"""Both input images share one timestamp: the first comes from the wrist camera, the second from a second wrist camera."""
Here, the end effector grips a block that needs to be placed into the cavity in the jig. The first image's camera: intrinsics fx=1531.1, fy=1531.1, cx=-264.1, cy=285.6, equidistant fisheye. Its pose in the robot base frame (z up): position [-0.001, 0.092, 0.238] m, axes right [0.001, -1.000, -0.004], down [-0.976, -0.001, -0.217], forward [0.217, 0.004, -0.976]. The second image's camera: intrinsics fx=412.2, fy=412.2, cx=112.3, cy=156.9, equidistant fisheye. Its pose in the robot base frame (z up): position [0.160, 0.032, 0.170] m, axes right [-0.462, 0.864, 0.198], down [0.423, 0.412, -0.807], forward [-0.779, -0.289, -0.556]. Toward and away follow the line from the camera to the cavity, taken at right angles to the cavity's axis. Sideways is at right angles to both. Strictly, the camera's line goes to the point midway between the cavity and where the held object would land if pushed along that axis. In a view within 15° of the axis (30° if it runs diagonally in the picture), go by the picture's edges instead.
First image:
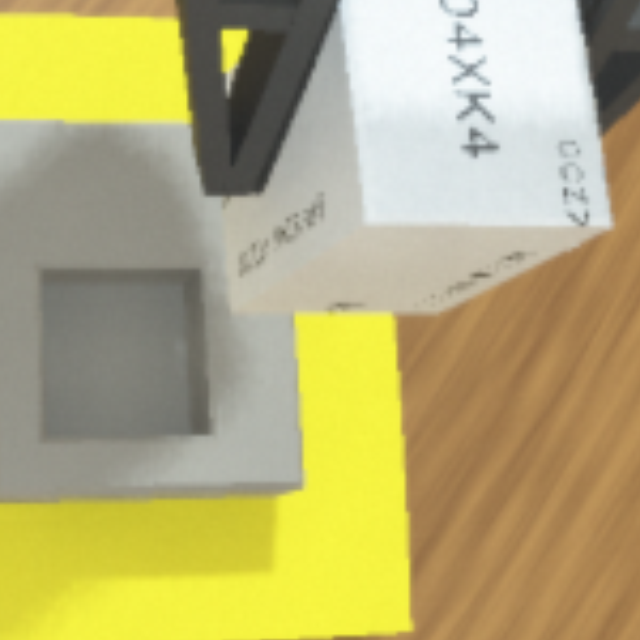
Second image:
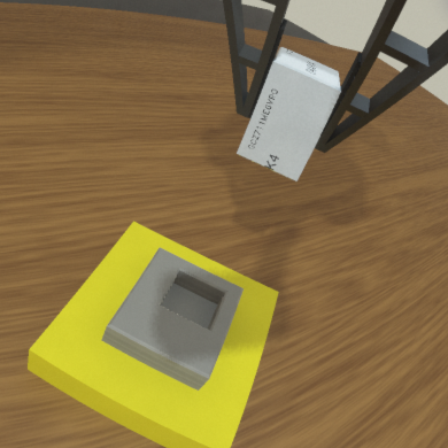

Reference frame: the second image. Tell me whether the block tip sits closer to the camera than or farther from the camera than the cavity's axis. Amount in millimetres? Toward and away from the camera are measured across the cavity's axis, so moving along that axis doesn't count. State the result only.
0 mm

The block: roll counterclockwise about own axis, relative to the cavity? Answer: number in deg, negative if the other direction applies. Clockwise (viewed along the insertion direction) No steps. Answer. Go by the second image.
0.0
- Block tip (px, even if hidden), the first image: (325, 203)
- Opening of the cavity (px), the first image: (127, 350)
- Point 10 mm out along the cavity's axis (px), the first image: (145, 337)
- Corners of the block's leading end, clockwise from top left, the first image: (216, 98), (408, 105), (430, 308), (233, 309)
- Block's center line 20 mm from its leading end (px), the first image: (413, 136)
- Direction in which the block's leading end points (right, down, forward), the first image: [0.00, 0.22, 0.98]
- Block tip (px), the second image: (270, 154)
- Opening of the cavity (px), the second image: (194, 297)
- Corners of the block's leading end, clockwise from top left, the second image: (249, 131), (299, 154), (294, 181), (237, 154)
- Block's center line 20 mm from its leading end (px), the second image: (294, 101)
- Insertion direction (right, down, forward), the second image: [-0.20, 0.81, 0.56]
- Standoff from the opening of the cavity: 78 mm
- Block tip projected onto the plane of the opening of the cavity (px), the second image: (195, 297)
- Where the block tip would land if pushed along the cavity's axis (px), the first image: (125, 352)
